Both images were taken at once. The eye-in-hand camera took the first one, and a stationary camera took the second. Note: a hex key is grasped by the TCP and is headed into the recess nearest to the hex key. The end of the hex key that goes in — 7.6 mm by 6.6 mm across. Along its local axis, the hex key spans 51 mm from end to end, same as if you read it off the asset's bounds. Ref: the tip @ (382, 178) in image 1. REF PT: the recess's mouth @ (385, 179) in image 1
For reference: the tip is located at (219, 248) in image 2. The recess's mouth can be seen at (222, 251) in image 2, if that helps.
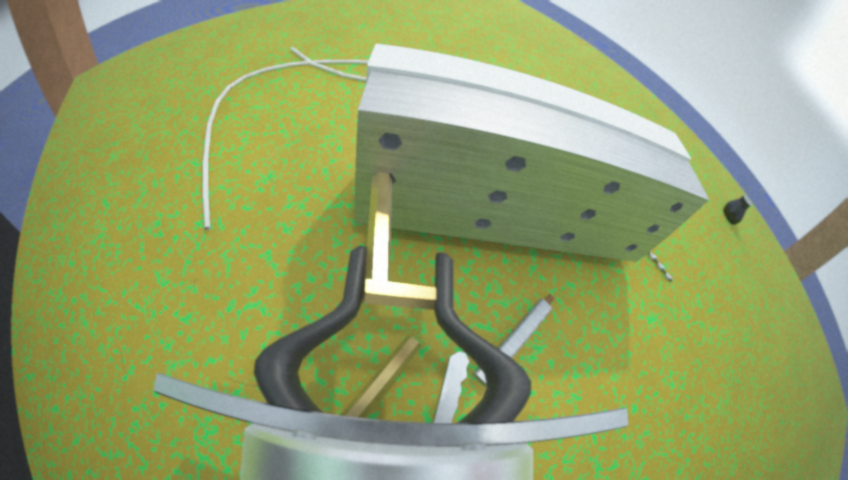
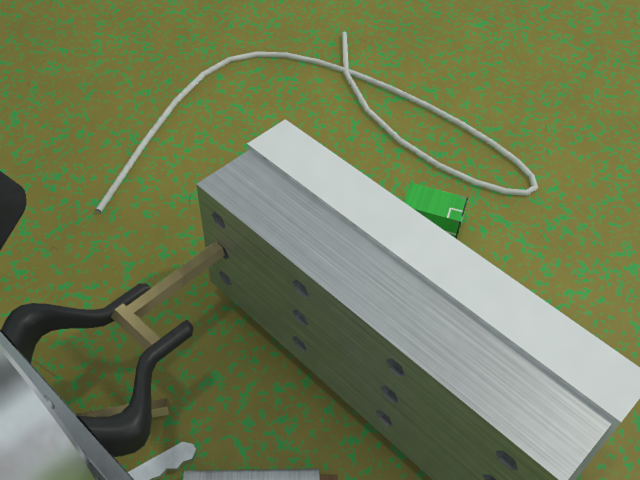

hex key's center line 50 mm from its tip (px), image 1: (377, 300)
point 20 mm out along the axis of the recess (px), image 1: (378, 222)
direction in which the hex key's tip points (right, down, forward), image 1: [-0.05, -0.80, 0.60]
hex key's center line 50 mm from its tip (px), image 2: (120, 321)
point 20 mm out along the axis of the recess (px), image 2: (183, 279)
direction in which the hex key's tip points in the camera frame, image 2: [0.64, -0.52, 0.56]
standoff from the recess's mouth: 0.5 mm
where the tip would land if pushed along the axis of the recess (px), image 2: (220, 248)
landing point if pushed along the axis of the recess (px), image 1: (382, 177)
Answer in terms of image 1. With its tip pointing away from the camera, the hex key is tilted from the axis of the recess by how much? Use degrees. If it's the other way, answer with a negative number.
5
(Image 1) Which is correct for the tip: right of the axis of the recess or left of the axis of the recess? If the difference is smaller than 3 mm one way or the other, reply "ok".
ok
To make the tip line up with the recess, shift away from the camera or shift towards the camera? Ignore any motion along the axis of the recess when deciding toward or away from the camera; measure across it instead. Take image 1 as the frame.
away
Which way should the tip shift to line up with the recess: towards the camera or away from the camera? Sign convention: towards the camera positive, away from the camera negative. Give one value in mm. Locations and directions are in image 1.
-0.9
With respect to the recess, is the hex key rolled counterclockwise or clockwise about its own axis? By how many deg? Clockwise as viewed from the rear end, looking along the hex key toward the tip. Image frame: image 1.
clockwise, 8°
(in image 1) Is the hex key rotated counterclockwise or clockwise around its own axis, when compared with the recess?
clockwise
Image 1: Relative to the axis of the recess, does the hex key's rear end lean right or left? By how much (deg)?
right, 4°
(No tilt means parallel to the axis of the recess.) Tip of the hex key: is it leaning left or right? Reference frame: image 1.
Left.
